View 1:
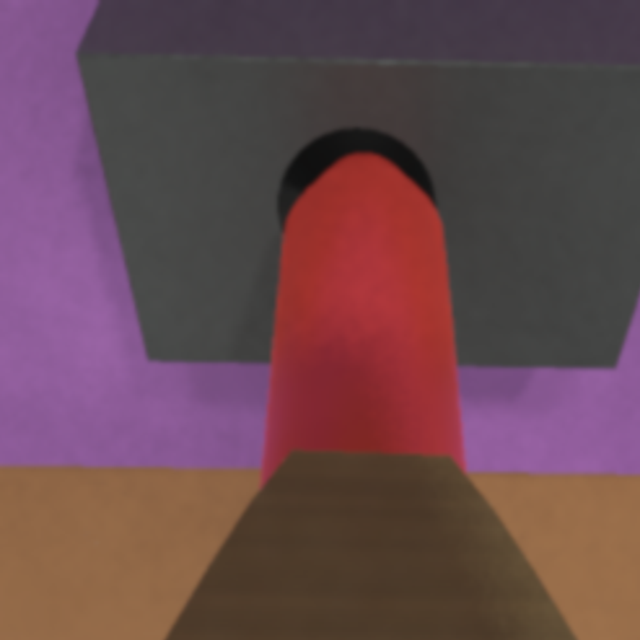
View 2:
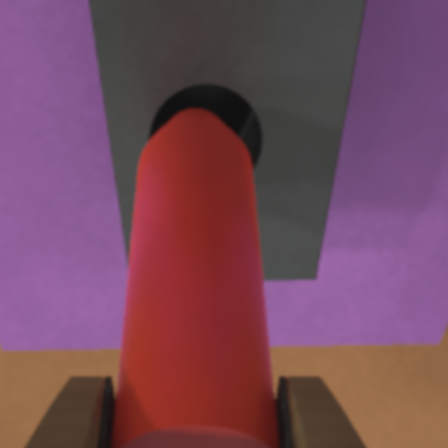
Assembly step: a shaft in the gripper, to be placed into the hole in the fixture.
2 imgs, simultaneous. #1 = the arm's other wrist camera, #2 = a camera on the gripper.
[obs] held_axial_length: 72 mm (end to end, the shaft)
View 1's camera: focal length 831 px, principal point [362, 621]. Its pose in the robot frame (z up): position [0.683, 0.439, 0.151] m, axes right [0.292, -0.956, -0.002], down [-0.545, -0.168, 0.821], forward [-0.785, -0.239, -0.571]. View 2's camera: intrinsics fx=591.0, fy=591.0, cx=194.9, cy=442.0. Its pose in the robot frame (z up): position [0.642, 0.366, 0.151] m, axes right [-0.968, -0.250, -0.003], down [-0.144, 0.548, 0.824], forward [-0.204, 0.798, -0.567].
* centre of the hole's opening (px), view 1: [356, 211]
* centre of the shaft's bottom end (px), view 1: [363, 198]
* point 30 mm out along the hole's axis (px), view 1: [355, 354]
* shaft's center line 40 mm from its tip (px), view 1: [363, 403]
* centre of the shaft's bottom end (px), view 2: [195, 140]
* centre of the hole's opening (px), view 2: [205, 144]
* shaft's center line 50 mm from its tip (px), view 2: [195, 335]
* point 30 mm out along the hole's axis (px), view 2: [206, 247]
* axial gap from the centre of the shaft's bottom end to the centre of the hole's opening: 0 mm
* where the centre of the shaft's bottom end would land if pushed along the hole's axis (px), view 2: [195, 140]
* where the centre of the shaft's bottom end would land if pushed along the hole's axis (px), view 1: [363, 197]
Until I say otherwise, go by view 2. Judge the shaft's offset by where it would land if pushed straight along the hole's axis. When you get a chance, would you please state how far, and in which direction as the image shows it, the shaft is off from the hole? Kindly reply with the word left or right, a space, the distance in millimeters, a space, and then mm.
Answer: left 2 mm
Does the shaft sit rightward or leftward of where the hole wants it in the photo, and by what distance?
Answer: Leftward, 2 mm
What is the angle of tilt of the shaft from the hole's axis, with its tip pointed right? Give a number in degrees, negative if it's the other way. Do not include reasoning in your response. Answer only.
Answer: -0.2
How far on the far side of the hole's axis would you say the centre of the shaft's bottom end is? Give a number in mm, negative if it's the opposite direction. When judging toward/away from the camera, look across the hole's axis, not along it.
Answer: -1
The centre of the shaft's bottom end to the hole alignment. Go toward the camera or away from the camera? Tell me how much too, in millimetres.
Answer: away, 1 mm
